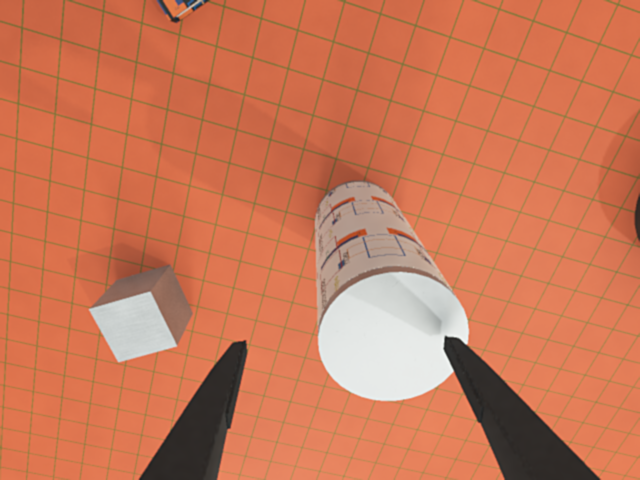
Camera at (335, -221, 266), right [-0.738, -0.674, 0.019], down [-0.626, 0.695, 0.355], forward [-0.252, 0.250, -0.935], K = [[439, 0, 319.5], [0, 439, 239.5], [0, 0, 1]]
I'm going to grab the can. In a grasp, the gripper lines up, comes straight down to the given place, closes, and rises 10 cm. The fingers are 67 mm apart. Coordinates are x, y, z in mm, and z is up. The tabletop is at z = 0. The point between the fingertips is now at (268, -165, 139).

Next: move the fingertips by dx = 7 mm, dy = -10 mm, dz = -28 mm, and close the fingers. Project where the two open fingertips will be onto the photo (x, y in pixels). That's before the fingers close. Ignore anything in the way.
(260, 278) and (431, 274)

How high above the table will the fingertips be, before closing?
111 mm

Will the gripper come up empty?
Yes
